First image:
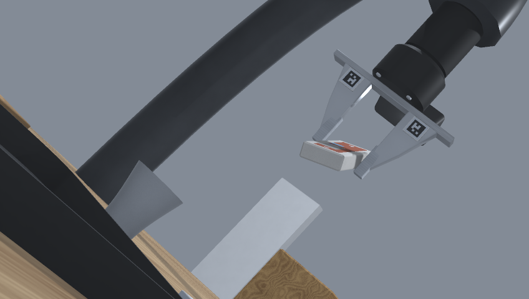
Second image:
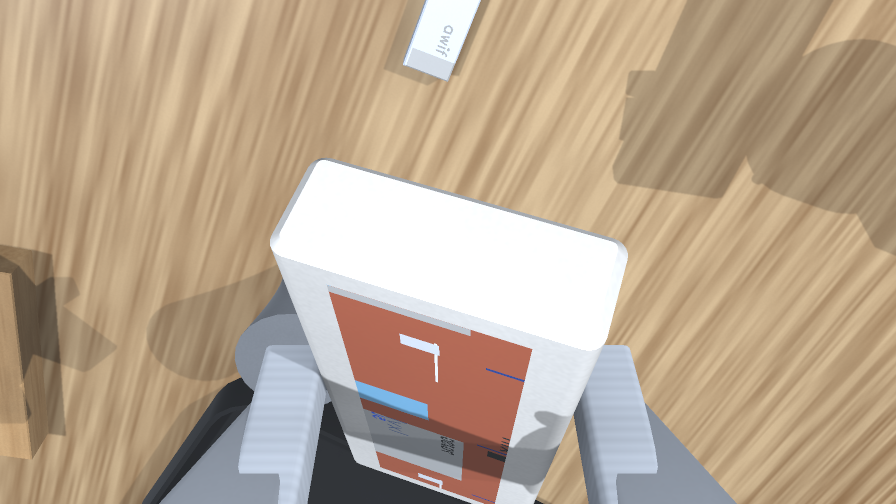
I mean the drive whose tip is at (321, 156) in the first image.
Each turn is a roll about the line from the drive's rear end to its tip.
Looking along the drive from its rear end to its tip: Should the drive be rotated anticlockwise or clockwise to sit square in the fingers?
Anticlockwise
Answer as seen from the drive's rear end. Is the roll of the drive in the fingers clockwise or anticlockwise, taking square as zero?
Clockwise
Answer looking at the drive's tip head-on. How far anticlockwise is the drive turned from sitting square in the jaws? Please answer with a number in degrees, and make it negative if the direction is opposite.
19
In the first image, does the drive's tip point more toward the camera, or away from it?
Toward
